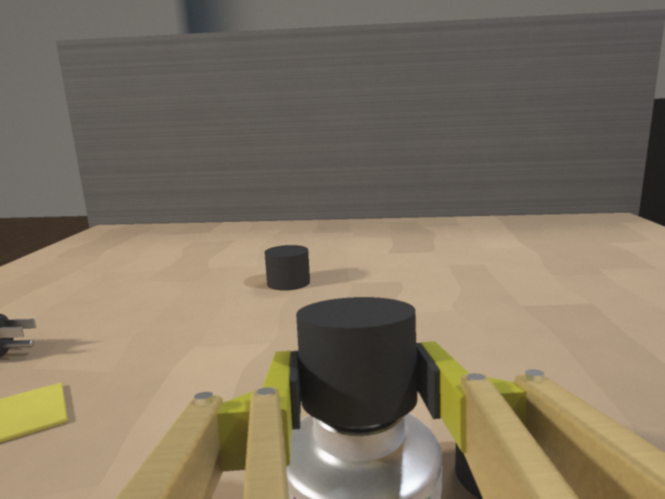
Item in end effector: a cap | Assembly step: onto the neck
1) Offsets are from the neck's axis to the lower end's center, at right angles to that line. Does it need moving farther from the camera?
Yes.
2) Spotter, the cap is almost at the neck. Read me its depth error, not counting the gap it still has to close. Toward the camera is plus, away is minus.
+5.4 mm
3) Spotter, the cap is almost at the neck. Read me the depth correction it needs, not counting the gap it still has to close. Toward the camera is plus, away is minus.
-5.4 mm
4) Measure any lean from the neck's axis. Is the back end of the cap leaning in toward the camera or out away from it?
away
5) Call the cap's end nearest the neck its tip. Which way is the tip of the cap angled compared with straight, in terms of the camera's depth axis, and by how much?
Toward the camera, 8°
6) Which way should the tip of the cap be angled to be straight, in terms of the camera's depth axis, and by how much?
Away from the camera, 8°
